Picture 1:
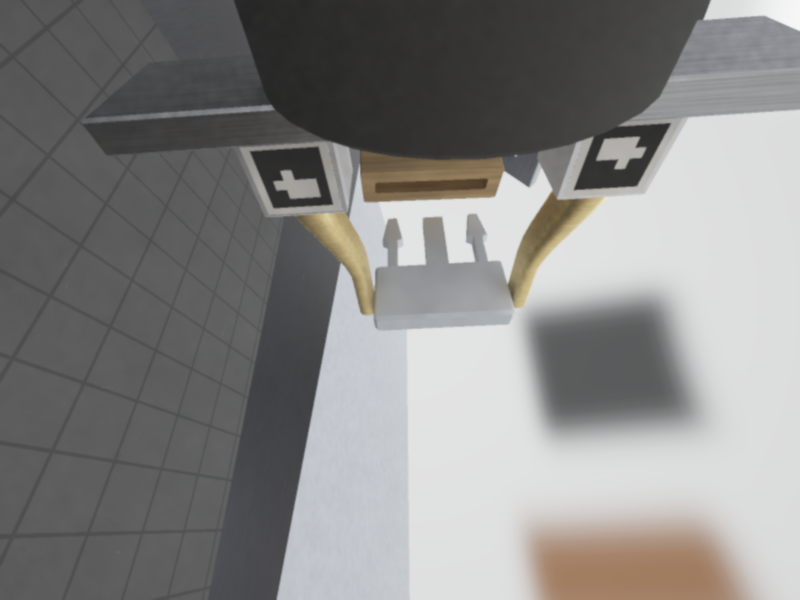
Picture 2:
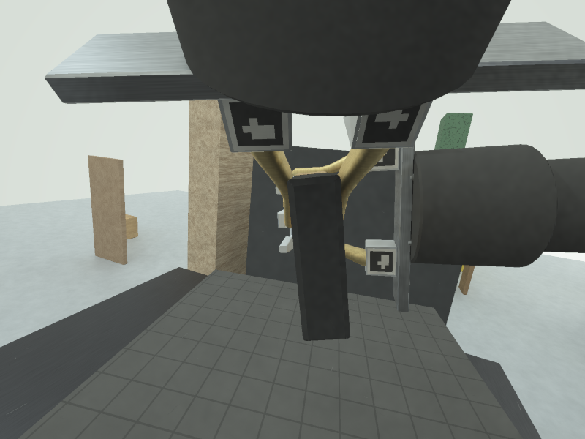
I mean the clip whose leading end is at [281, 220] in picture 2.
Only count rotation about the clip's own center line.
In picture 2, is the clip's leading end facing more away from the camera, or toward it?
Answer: Toward
